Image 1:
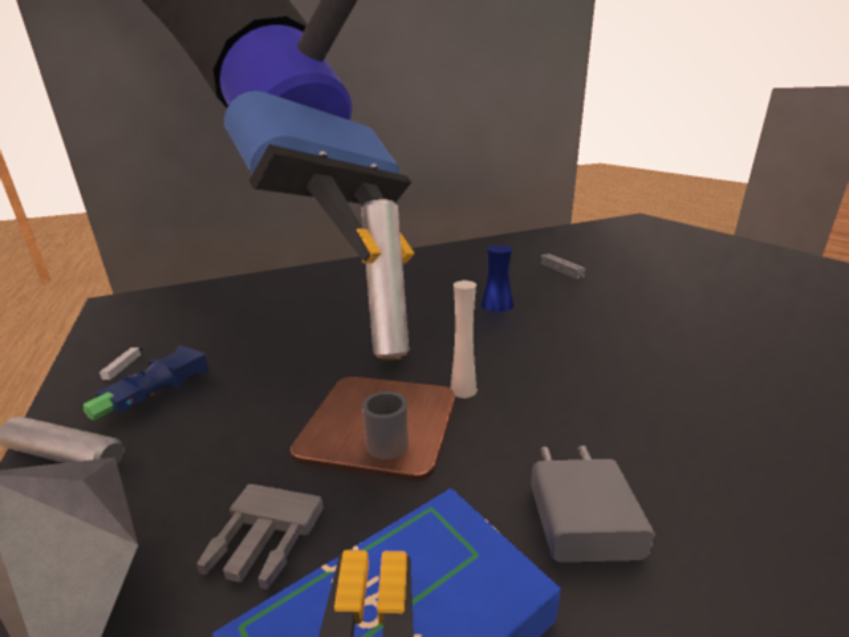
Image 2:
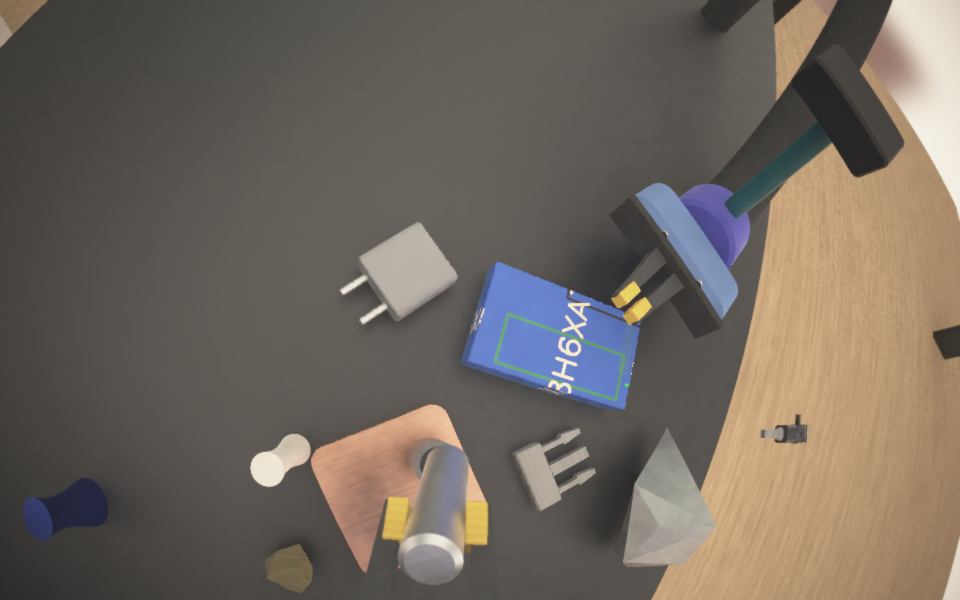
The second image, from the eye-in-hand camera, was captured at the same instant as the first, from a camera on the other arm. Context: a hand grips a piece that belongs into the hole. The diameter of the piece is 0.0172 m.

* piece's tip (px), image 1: [391, 355]
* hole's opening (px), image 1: [384, 404]
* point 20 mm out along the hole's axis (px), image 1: [382, 370]
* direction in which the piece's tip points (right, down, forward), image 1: [0.08, 0.99, 0.07]
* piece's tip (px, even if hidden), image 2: [447, 462]
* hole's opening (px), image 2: [438, 465]
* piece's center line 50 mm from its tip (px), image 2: [436, 523]
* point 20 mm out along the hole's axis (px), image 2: [447, 471]
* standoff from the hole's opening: 29.3 mm
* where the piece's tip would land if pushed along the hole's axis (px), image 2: [435, 454]
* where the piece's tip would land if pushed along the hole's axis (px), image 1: [394, 406]
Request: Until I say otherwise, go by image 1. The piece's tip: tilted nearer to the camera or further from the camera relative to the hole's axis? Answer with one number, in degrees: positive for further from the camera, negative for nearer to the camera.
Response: -21
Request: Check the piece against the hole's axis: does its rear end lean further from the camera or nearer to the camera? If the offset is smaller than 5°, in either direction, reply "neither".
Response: further
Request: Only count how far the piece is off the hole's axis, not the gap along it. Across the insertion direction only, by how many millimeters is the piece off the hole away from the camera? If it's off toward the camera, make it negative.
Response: -2.4 mm
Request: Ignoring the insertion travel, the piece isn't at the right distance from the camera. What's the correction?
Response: Move it farther from the camera.
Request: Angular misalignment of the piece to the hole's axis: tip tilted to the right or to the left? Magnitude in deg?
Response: right, 1°
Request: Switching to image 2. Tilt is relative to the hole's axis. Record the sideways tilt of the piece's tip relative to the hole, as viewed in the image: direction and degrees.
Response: Right, 15°
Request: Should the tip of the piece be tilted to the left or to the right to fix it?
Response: The tip should be tilted to the left.
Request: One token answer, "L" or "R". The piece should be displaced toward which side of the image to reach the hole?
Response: R
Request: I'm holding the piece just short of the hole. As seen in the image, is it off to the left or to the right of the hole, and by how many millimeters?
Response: To the left, 1.6 mm
